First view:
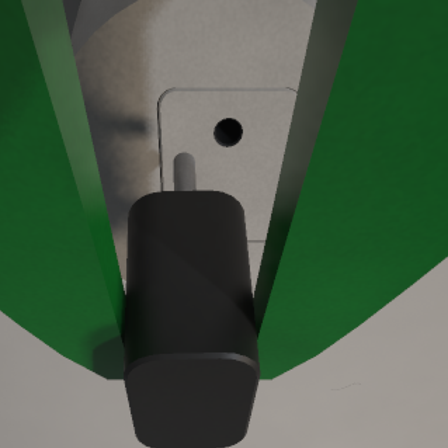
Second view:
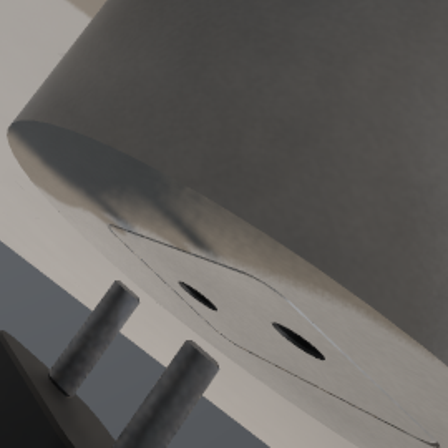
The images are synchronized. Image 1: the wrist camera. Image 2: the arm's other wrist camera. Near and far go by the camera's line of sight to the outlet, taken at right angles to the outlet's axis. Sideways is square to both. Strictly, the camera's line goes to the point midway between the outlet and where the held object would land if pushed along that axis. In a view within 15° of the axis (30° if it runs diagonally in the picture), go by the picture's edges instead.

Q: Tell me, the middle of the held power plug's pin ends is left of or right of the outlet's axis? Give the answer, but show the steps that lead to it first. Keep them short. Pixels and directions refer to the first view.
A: Tip at (184, 197), outlet at (225, 174)
Gap along the axis ≈ 7.8 mm
Pushed straight in, it lands at (184, 177)
Its miss has a component of 41.2 px left
Scale that way ≈ 4.42 px/mm
Offset = 41.2 / 4.42 = 9.3 mm
Final answer: left

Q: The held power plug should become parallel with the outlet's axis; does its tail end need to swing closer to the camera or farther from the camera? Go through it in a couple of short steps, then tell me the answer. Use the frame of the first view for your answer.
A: If it were straight, the held power plug would be seen about 34° from end-on
It's seen about 42° from end-on
Its tail end leans 42 - 34 = 8° farther from the camera, so its tip points closer to the camera
Final answer: closer

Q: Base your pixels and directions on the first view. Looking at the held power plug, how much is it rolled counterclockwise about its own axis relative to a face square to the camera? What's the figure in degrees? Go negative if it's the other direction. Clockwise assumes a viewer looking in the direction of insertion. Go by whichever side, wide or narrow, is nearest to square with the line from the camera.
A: -1

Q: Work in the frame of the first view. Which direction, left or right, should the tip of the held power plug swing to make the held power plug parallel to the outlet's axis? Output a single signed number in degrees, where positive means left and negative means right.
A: -1

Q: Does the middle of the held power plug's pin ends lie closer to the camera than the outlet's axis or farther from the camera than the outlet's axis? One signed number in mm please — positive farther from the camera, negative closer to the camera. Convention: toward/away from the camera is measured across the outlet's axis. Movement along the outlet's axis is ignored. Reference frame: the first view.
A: 0.2
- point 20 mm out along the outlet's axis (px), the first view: (229, 231)
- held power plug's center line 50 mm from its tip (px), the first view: (191, 398)
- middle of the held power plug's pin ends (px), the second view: (163, 316)
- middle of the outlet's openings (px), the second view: (242, 316)
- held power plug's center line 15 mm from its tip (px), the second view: (97, 409)
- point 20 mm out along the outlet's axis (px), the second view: (168, 446)
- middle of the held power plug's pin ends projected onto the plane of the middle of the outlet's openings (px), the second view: (191, 269)
